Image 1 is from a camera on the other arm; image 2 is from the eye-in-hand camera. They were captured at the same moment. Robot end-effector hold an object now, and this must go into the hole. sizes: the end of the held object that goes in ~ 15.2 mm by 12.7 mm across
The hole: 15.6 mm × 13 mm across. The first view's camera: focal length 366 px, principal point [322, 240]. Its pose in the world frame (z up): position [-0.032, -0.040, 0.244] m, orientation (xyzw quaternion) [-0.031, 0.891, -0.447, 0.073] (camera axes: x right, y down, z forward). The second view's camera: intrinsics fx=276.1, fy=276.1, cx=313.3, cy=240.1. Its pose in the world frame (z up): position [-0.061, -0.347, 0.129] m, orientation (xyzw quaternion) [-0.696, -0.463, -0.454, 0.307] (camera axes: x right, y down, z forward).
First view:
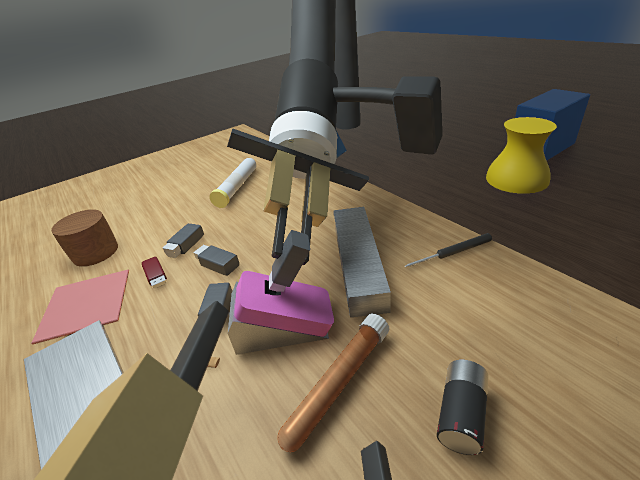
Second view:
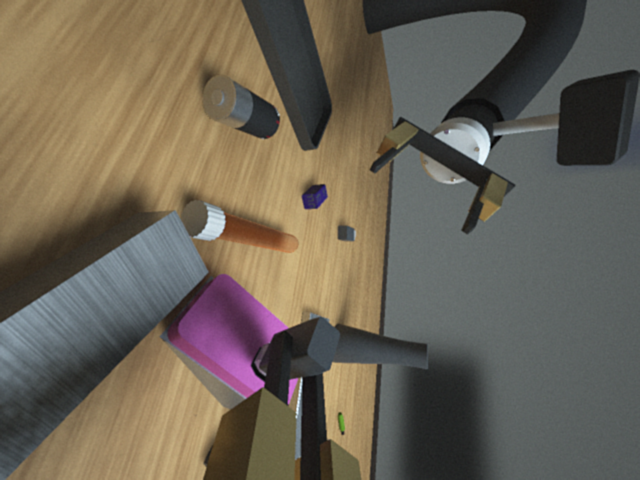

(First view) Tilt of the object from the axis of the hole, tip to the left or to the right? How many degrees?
3 degrees left

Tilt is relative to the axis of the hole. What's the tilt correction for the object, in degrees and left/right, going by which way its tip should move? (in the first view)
3° right

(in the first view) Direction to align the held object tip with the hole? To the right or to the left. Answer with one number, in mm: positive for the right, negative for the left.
-1.5
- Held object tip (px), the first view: [276, 285]
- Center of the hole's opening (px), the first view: [272, 288]
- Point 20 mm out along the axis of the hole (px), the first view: [280, 270]
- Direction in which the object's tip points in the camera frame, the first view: [-0.44, 0.76, 0.48]
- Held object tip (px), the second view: [266, 359]
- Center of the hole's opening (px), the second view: [263, 362]
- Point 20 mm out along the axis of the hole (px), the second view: [285, 358]
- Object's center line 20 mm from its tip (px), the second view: [287, 353]
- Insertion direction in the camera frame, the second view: [-0.68, 0.40, 0.62]
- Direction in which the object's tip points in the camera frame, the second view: [-0.65, 0.43, 0.63]
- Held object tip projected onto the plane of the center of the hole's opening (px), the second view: [262, 360]
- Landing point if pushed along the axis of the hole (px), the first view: [274, 289]
